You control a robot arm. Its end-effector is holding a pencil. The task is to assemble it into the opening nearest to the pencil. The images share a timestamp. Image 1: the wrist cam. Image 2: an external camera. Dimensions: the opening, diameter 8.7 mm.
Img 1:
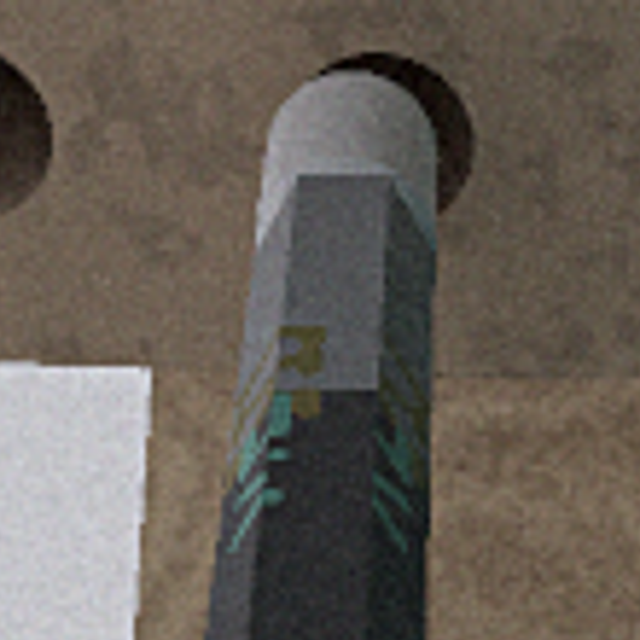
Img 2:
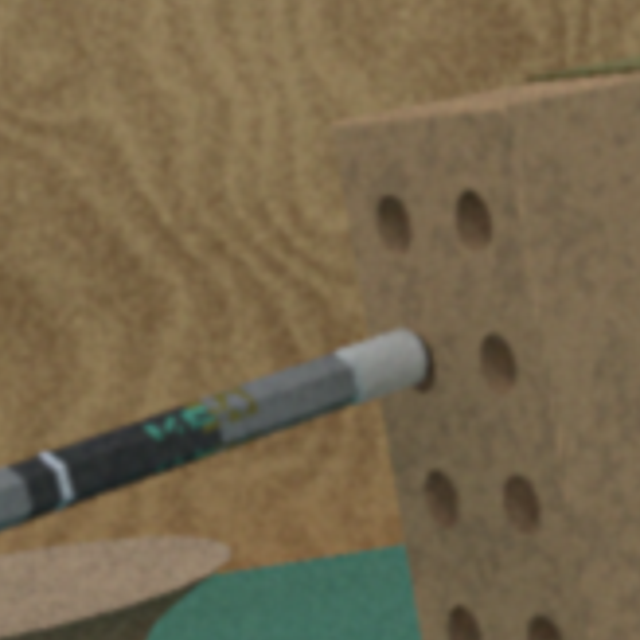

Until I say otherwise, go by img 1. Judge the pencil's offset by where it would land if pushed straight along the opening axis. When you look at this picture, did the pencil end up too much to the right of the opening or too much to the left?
left
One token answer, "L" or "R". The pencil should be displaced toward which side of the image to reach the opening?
R
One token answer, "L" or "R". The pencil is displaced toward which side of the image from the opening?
L
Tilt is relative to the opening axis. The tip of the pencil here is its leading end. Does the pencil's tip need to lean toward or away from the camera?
It needs to lean toward the camera.
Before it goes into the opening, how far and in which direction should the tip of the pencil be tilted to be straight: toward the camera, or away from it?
6° toward the camera
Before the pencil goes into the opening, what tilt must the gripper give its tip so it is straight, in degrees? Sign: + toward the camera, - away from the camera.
+6°
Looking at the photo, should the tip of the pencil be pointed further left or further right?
It should be pointed further right.
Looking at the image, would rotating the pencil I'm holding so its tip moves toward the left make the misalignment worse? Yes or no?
Yes
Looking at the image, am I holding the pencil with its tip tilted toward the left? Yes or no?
Yes
